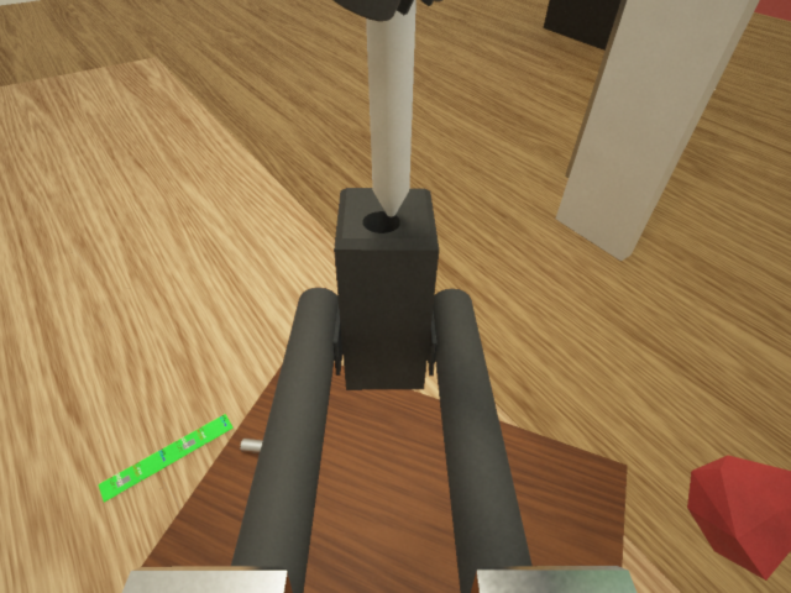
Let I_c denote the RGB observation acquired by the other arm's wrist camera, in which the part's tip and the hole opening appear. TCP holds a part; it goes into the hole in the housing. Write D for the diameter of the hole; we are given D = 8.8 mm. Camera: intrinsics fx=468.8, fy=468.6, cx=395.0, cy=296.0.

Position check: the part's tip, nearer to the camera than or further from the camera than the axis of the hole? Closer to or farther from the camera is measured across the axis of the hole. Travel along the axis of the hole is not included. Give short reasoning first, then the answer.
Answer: Leading end at [391, 213], hole at [381, 222]
Gap along the axis ≈ 0.4 mm
Pushed straight in, it lands at [391, 215]
Its miss has a component of 6.8 px further from the camera
Scale that way ≈ 2.43 px/mm
Offset = 6.8 / 2.43 = 2.8 mm
Final answer: Further
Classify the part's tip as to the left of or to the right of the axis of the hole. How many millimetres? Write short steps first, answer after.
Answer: Leading end at [391, 213], hole at [381, 222]
Gap along the axis ≈ 0.4 mm
Pushed straight in, it lands at [391, 215]
Its miss has a component of 9.5 px to the right
Scale that way ≈ 4.27 px/mm
Offset = 9.5 / 4.27 = 2.2 mm
Final answer: Right, 2.2 mm
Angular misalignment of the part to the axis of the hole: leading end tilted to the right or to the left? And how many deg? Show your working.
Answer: Leading end at [391, 213]
30 mm back along its center line: [390, 88]
If it were straight, that would be at [393, 81]
The difference has a component of 2.7 px to the left
At about 5.28 px/mm, that's 2.7 / 5.28 = 0.5 mm
Its back end leans asin(0.5 / 30) = 1° that way, so its leading end points to the right
Final answer: Right, 1°
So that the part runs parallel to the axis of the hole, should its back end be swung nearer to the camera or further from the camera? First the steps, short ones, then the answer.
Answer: Leading end at [391, 213]
30 mm back along its center line: [390, 88]
If it were straight, that would be at [393, 81]
The difference has a component of 6.4 px nearer to the camera
At about 1.92 px/mm, that's 6.4 / 1.92 = 3.3 mm
Its back end leans asin(3.3 / 30) = 6° that way, so its leading end points further from the camera
Final answer: Further
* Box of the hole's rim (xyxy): [362, 211, 400, 233]
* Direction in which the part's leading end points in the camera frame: [-0.01, 0.64, 0.77]
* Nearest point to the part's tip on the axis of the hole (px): [381, 220]
